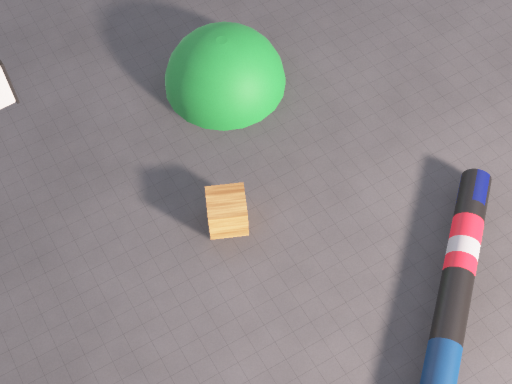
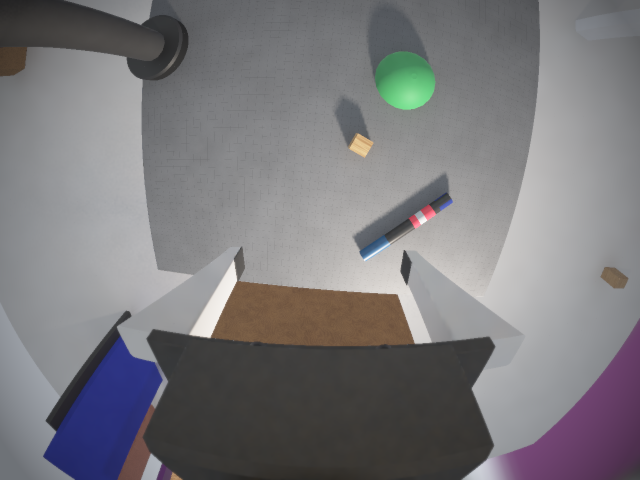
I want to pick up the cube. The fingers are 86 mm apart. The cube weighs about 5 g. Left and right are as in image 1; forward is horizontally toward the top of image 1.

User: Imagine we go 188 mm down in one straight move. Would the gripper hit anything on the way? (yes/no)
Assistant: no
